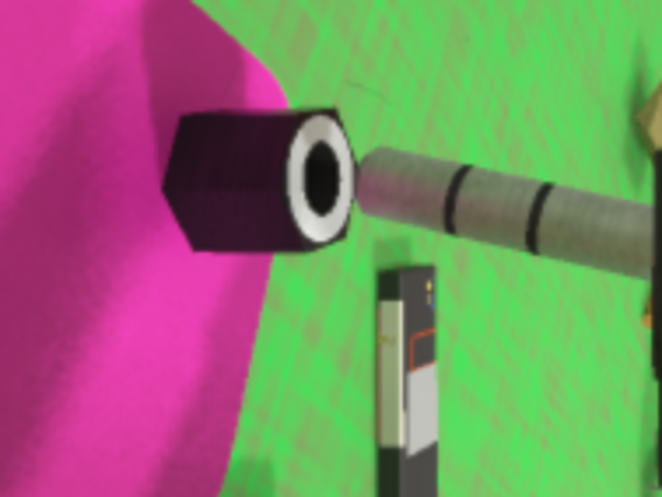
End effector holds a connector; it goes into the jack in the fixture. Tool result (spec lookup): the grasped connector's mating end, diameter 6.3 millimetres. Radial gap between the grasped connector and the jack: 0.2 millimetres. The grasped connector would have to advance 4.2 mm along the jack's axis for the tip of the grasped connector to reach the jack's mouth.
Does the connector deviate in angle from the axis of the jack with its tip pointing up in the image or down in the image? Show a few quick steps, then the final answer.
Tip at (365, 178)
20 mm back along its center line: (578, 226)
If it were straight, that would be at (582, 178)
The difference has a component of 48.4 px down in the image
At about 11.74 px/mm, that's 48.4 / 11.74 = 4.1 mm
Its back end leans asin(4.1 / 20) = 12° that way, so its tip points up in the image
=> Up

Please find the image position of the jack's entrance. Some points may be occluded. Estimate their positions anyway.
(321, 178)

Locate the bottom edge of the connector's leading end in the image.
(360, 203)

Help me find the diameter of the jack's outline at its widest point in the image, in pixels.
76 px

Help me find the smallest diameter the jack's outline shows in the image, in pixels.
39 px

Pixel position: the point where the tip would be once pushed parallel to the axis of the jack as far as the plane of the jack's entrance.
(321, 178)

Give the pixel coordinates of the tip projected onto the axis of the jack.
(365, 178)
